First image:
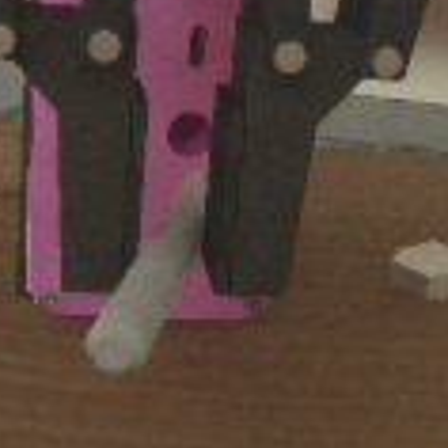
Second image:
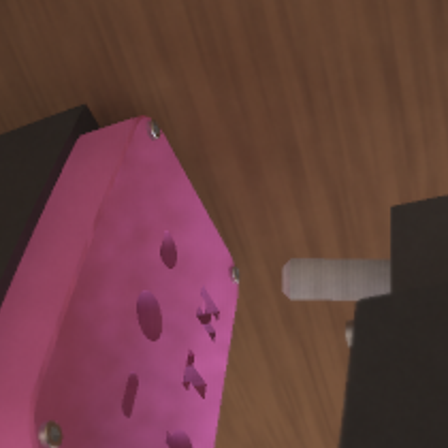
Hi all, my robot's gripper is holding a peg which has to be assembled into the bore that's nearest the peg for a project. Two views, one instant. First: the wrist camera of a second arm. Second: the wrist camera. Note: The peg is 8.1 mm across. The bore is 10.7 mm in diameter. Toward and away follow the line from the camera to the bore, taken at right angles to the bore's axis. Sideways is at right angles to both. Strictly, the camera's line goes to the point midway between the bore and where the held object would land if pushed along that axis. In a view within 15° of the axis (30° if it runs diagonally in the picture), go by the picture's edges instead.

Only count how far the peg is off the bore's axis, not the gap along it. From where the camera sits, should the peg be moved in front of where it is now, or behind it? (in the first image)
in front
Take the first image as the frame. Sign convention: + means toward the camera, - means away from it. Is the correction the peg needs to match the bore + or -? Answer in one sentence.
The correction is +.
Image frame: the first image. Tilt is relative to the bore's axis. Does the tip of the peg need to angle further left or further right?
Further left
